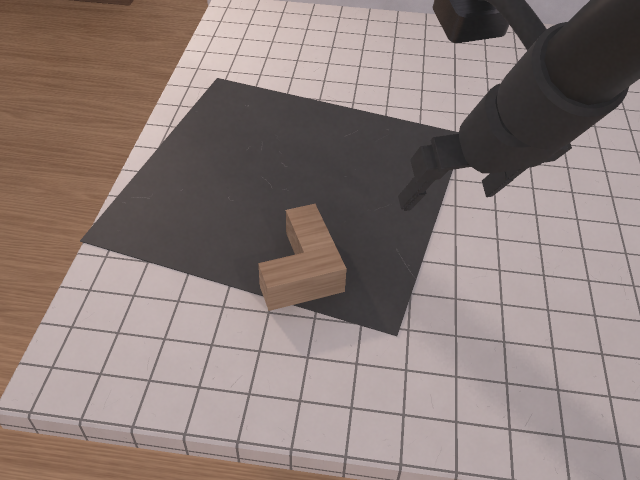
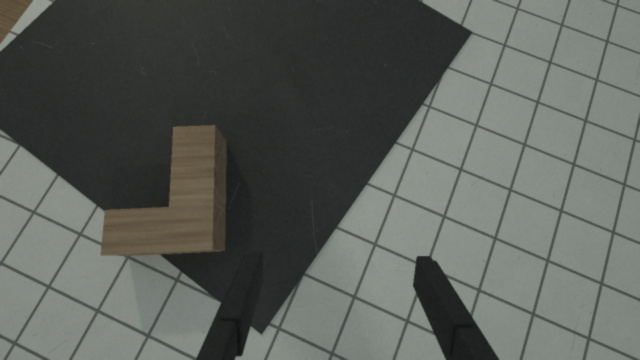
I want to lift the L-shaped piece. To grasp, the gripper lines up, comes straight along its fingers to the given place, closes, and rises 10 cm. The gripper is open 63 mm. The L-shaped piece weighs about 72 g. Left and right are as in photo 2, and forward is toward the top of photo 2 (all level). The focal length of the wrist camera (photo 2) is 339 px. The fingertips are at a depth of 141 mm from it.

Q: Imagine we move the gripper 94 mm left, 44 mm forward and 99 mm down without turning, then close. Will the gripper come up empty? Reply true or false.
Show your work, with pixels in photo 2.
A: Open fingertips: (156, 202) and (243, 205)
Their height above the table: 11 mm
Way in: a finger hits the L-shaped piece at (130, 226).
Answer: true
